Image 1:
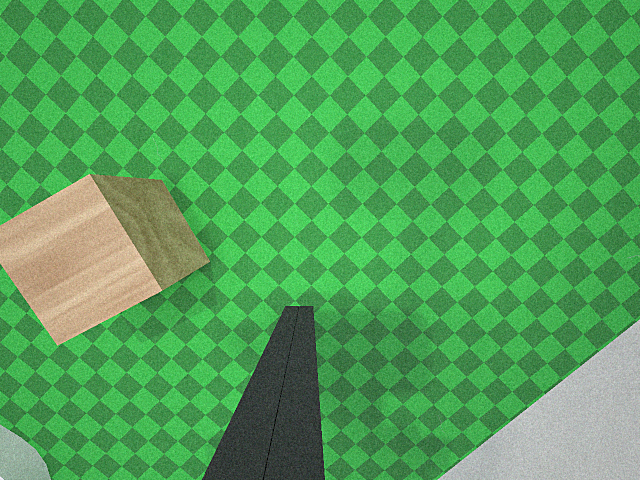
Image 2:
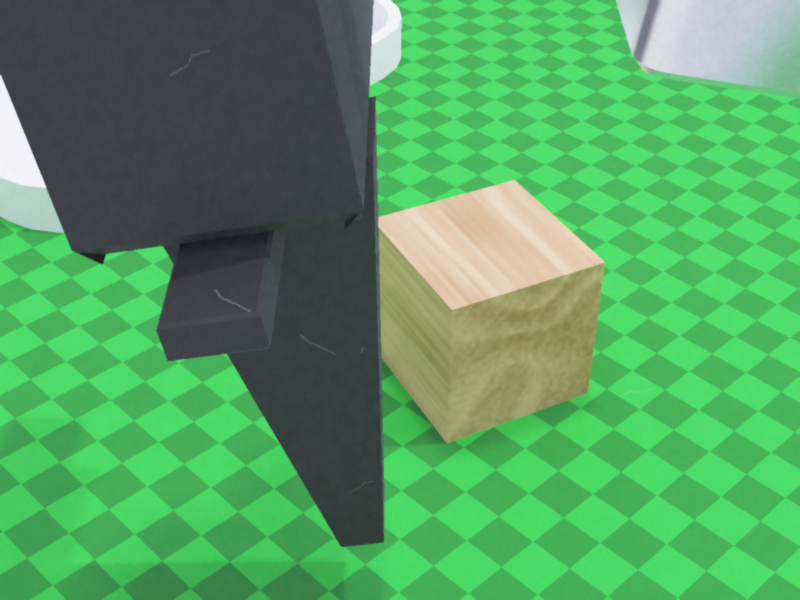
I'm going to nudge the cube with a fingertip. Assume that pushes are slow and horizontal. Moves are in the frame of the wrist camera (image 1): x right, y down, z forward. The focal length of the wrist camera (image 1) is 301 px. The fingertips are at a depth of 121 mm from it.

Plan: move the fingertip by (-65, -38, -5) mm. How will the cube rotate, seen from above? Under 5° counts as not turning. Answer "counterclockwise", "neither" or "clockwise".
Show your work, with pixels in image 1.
The push goes from (299, 313) to (130, 219).
In image 1, it goes mostly left.
The center of mass is at (116, 251). Projected to the push's height, it's at (125, 248).
The push's line passes above the center of mass.
Pushing left, above the center of mass, turns it counterclockwise.
Answer: counterclockwise
